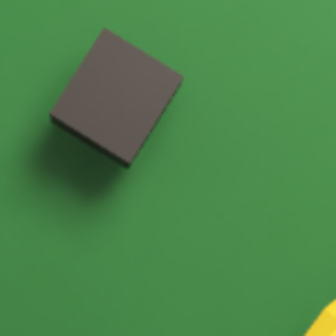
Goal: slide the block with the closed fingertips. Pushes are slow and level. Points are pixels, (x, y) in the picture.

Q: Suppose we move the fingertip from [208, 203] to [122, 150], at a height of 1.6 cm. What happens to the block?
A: It slides, and turns clockwise by about 30° (seen from above).
